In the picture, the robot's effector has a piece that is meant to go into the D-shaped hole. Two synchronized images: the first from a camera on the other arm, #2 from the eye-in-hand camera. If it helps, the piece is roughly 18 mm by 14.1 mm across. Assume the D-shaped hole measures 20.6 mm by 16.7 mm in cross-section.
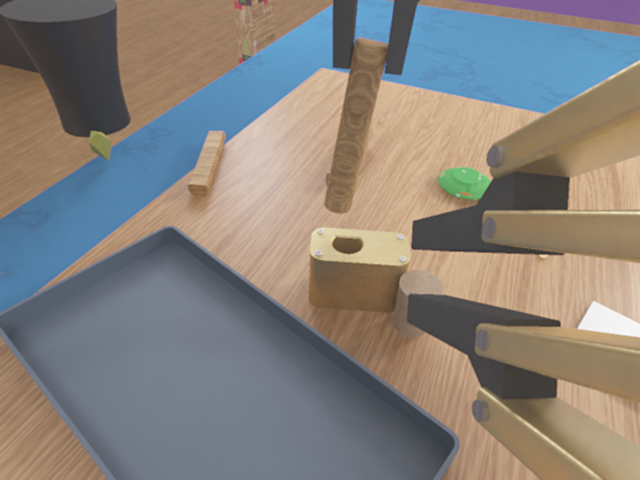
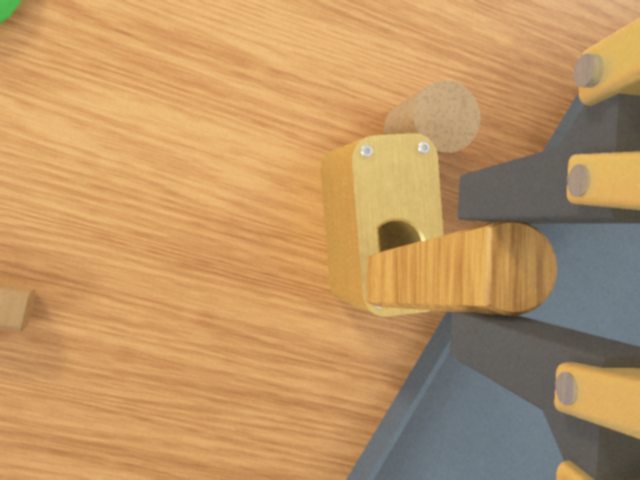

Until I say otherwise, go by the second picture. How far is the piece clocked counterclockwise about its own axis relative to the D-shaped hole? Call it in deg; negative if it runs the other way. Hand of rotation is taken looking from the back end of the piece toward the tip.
-8
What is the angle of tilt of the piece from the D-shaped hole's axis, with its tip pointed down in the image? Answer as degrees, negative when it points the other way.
5
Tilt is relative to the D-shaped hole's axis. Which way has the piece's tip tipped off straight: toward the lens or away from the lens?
Away from the lens, by 6°.
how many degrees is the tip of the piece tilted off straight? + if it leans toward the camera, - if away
-6°
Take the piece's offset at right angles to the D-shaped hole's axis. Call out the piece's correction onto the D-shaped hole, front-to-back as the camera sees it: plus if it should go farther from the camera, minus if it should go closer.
+11 mm
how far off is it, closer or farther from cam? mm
closer, 11 mm
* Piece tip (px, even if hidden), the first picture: x=337, y=206
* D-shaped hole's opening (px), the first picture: x=347, y=242
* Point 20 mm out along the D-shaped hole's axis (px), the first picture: x=350, y=219
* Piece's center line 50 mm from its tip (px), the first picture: x=352, y=135
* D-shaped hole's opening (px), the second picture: x=397, y=248
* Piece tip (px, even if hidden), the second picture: x=381, y=279
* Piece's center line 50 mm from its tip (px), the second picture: x=427, y=275
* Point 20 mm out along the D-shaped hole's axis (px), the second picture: x=418, y=250
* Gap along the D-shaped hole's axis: 19 mm
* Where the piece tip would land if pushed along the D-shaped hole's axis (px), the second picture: x=363, y=275
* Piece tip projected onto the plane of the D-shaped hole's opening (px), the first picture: x=335, y=229
